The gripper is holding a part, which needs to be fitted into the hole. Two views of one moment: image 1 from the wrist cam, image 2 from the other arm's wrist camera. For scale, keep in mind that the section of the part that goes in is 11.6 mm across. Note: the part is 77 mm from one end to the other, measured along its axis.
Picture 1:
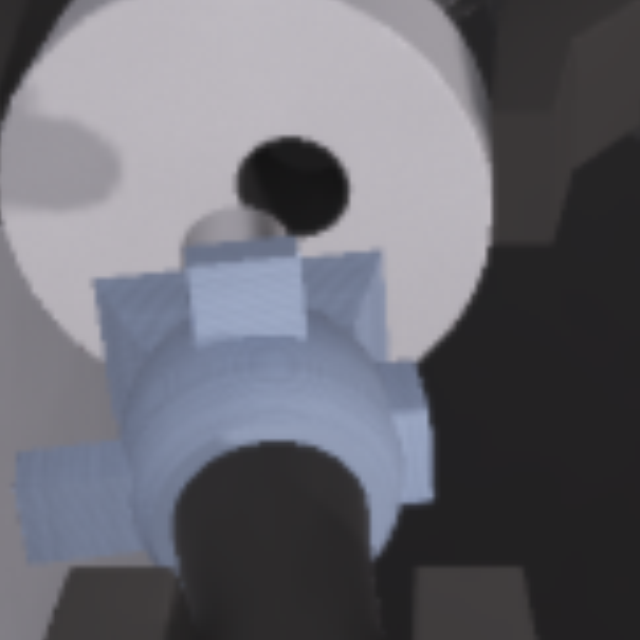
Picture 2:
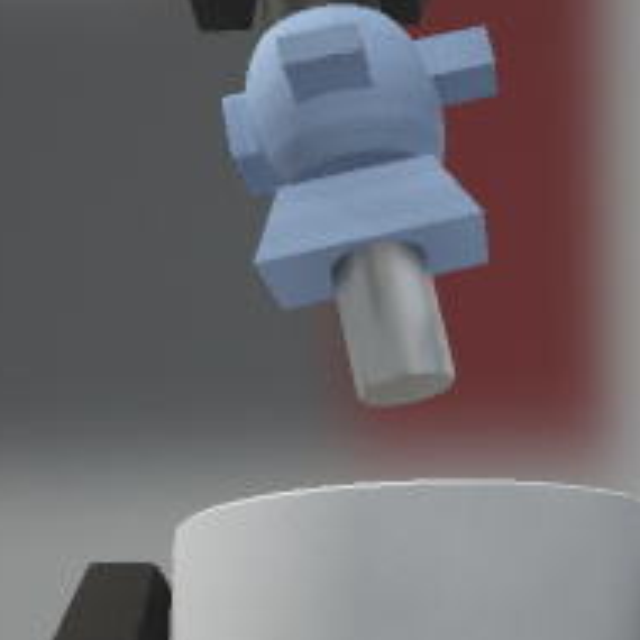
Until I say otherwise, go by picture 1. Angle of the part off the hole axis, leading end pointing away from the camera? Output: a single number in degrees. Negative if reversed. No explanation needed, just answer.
5

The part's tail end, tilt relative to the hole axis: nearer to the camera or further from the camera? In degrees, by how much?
5° nearer

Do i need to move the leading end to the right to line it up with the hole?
Yes

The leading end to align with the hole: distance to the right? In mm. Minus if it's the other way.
4.0
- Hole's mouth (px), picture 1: (292, 188)
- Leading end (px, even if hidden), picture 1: (236, 254)
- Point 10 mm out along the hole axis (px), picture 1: (282, 231)
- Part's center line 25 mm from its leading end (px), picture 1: (253, 382)
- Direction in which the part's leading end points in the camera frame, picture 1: [-0.19, -0.49, 0.85]
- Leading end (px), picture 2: (407, 389)
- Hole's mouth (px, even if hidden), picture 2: (374, 529)
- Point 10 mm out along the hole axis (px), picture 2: (374, 443)
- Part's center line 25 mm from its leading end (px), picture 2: (364, 199)
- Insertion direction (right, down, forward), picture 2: [0.05, 0.95, -0.30]
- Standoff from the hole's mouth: 16.1 mm
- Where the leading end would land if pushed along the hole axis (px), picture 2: (409, 526)
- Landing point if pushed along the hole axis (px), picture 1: (256, 183)
